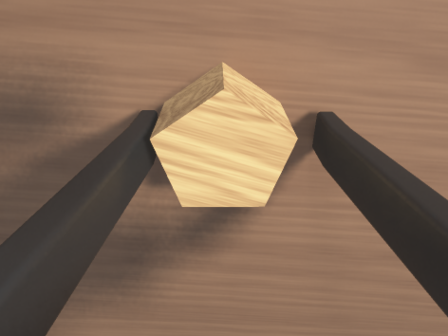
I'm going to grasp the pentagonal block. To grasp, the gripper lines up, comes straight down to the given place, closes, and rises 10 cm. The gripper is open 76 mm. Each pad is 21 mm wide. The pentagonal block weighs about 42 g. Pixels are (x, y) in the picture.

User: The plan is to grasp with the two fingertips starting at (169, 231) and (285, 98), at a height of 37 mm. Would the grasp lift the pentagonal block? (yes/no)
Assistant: no
